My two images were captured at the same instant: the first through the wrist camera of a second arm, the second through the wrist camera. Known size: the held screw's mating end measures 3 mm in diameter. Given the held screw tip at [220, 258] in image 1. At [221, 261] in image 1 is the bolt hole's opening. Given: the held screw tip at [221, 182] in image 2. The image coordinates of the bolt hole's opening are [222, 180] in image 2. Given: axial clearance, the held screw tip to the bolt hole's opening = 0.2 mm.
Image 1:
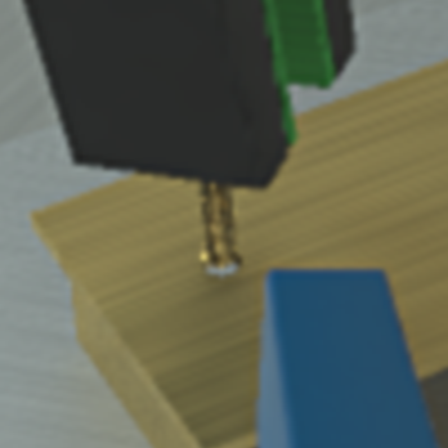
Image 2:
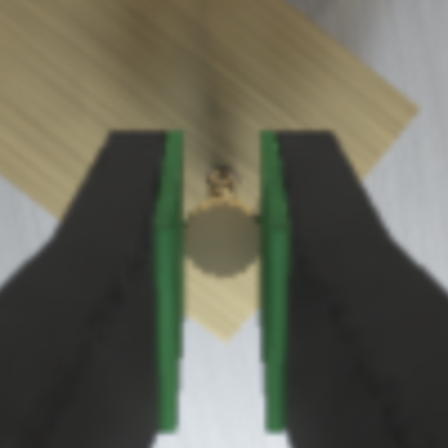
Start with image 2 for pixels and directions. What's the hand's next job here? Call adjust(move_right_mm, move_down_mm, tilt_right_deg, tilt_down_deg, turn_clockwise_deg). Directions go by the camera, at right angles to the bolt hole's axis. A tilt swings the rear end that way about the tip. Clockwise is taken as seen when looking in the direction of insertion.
adjust(0.1, -0.2, 0, 0, 0)
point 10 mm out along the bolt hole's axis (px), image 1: [217, 176]
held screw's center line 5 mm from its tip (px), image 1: [218, 217]
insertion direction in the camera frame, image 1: [0.08, 0.79, 0.61]
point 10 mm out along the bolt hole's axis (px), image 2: [223, 201]
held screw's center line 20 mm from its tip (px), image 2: [222, 230]
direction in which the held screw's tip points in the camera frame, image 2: [0.00, -0.15, 0.99]
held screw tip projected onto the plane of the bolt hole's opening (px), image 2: [221, 182]
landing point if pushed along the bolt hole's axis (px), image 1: [220, 259]
